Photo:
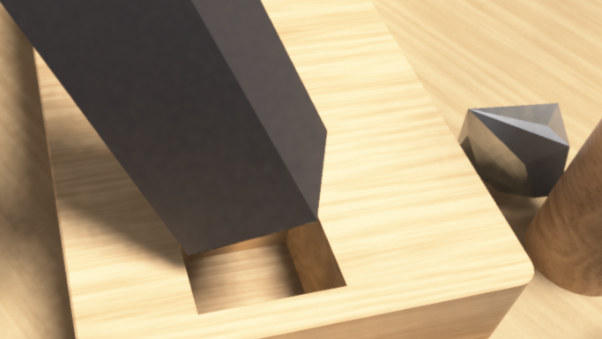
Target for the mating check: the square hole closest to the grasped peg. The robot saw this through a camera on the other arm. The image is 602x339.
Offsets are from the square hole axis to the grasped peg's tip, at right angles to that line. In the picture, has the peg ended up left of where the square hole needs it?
No
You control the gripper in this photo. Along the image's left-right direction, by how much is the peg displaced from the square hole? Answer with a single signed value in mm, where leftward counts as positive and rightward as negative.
-0.6 mm
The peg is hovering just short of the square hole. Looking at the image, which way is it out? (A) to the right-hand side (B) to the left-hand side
A
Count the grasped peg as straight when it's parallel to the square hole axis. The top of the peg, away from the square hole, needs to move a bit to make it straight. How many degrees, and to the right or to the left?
32° to the right
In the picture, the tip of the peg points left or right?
right
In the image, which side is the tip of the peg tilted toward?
Right
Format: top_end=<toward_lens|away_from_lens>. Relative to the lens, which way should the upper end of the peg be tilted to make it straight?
top_end=toward_lens
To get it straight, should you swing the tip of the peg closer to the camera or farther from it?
farther
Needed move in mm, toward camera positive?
2.1 mm
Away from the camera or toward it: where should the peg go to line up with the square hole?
Toward it
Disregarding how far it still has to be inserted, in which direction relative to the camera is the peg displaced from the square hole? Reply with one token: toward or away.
away
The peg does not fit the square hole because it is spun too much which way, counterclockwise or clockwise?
clockwise
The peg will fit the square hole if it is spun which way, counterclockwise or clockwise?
counterclockwise
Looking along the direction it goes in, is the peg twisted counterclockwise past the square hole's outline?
No.
